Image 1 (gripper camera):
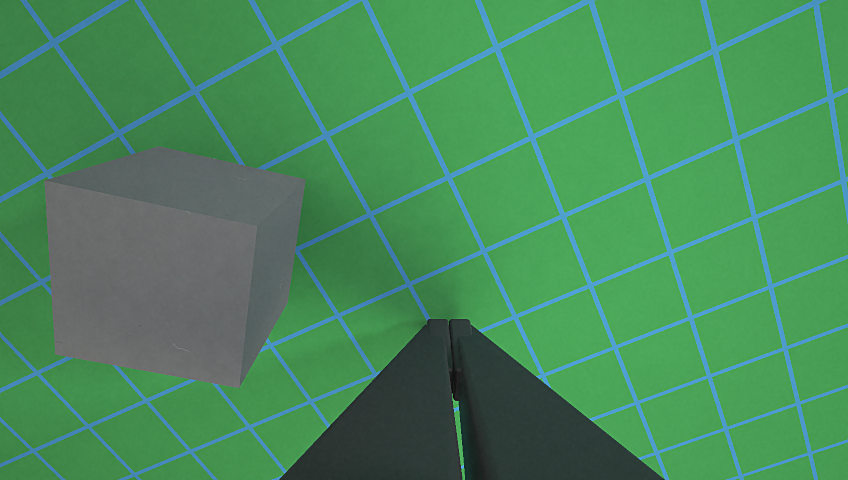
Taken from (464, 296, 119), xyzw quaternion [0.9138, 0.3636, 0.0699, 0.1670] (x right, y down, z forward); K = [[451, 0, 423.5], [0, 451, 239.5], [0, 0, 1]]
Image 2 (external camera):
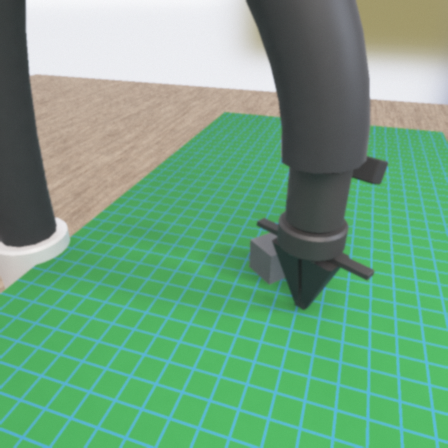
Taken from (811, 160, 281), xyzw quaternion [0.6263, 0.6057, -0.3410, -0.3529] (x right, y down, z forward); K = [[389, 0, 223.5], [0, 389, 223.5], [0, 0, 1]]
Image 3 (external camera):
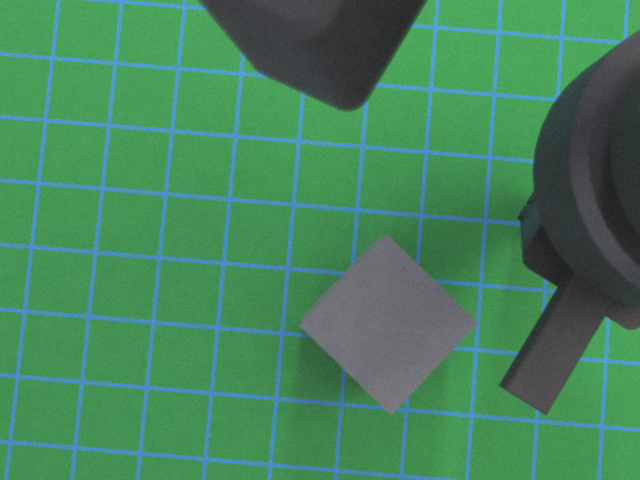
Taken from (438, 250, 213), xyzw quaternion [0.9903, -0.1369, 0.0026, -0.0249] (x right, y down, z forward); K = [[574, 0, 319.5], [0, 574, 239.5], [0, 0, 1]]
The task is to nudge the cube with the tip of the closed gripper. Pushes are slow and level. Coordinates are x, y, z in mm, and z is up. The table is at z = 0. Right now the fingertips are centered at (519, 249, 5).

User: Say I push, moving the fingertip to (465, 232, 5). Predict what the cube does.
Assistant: It slides along with almost no turn.

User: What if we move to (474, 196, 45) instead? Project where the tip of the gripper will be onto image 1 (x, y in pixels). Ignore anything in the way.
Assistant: (133, 465)
